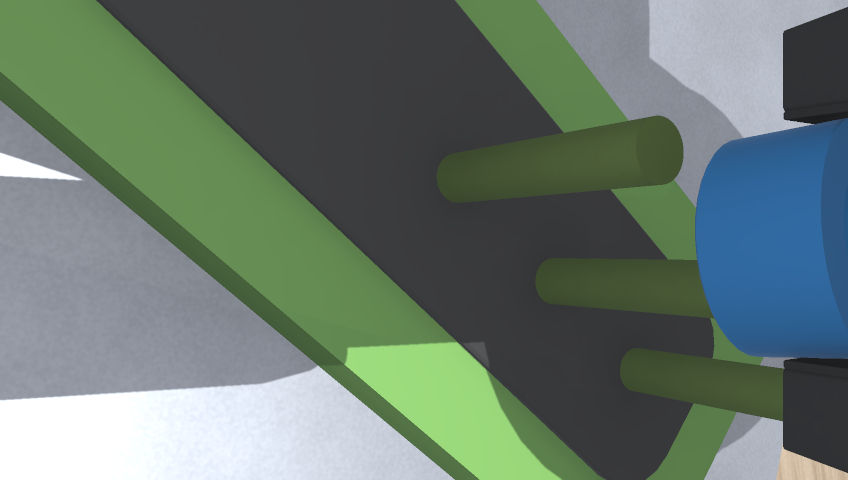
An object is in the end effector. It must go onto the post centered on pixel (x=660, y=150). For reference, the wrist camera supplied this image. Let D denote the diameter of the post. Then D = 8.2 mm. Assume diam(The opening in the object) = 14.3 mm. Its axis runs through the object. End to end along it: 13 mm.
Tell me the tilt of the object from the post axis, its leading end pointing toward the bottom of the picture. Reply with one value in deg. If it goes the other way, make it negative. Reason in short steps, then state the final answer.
Leading end at x=750, y=247
10 mm back along its center line: x=843, y=239
If it were straight, that would be at x=836, y=246
The difference has a component of 6.6 px toward the top of the picture
At about 9.64 px/mm, that's 6.6 / 9.64 = 0.7 mm
Its tail end leans asin(0.7 / 10) = 4° that way, so its leading end points toward the bottom of the picture
So: 4

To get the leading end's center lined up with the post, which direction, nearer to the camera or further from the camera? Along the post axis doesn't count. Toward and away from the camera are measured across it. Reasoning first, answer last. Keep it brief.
Leading end at x=750, y=247, post at x=660, y=150
Gap along the axis ≈ 7.4 mm
Pushed straight on, it lands at x=696, y=247
Its miss has a component of 30.7 px further from the camera
Scale that way ≈ 5.66 px/mm
Offset = 30.7 / 5.66 = 5.4 mm
So: nearer

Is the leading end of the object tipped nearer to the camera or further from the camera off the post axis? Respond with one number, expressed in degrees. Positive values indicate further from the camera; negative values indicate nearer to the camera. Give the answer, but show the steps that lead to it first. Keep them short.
If it were straight, the object would be seen about 54° from end-on
It's seen about 64° from end-on
Its tail end leans 64 - 54 = 10° further from the camera, so its leading end points nearer to the camera
So: -10

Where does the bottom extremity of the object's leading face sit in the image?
x=763, y=355

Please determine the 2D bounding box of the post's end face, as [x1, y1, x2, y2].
[635, 115, 683, 184]

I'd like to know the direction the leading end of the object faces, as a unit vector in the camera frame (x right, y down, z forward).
[-0.66, 0.09, 0.74]
